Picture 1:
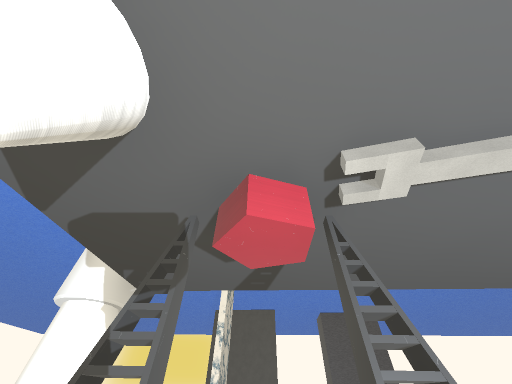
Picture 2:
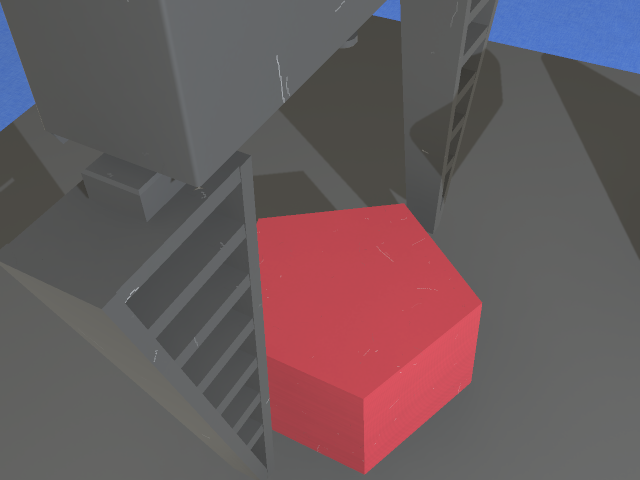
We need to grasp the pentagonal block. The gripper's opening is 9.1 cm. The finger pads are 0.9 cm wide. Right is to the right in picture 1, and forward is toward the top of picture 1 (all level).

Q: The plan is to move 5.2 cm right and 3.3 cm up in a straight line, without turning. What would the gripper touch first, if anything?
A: The pentagonal block
